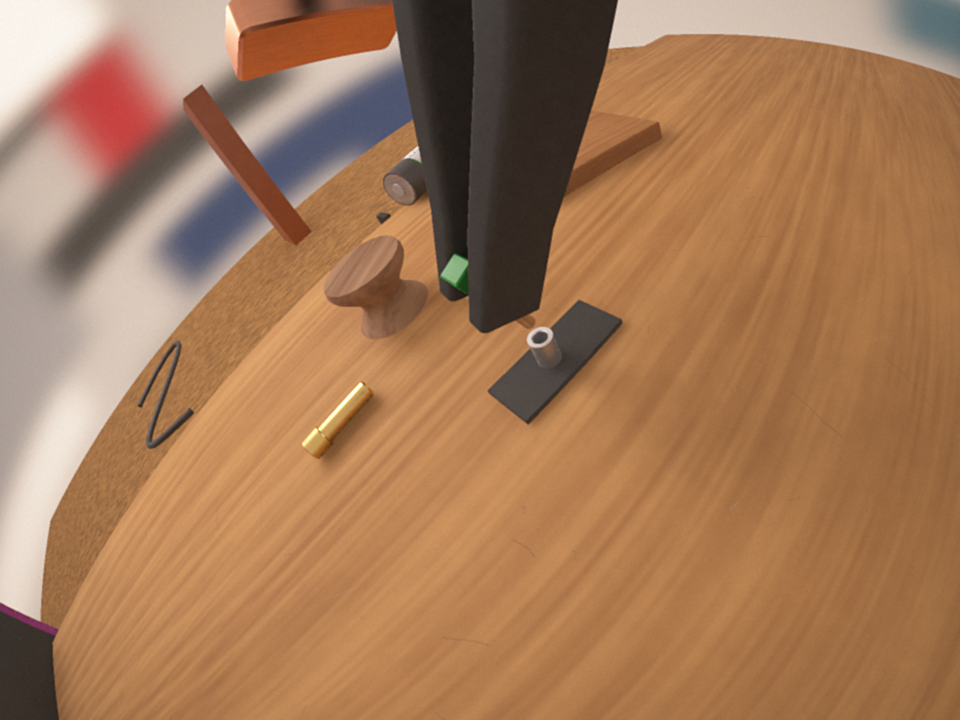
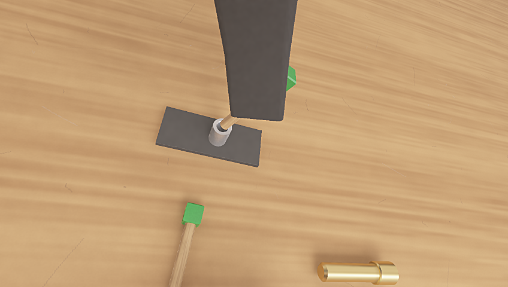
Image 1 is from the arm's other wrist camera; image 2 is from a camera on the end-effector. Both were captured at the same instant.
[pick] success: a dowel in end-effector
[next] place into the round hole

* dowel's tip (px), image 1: (529, 322)
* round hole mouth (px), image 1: (539, 337)
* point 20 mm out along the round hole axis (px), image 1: (521, 296)
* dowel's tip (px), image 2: (224, 125)
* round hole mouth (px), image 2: (222, 126)
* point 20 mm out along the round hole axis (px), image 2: (233, 103)
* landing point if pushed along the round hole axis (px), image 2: (221, 131)
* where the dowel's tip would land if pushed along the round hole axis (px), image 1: (534, 333)
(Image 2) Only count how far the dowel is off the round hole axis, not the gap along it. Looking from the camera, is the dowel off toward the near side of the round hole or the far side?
Near side
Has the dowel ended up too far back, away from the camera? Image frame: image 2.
No
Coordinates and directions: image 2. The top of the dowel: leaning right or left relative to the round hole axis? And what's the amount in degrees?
right, 19.1°
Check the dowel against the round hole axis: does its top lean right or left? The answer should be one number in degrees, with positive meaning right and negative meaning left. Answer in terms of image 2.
19.1
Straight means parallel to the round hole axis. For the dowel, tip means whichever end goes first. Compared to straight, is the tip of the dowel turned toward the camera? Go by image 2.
Yes
